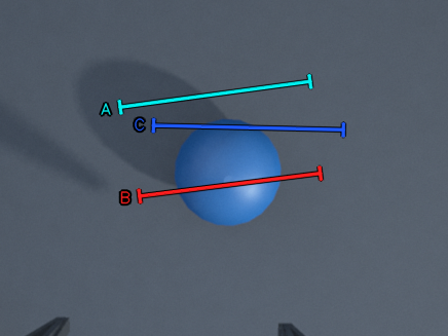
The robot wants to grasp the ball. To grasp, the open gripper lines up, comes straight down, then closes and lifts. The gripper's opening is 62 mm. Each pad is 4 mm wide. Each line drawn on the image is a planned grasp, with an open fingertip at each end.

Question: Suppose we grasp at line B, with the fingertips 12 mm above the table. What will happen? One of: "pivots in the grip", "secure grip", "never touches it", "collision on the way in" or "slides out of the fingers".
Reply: secure grip
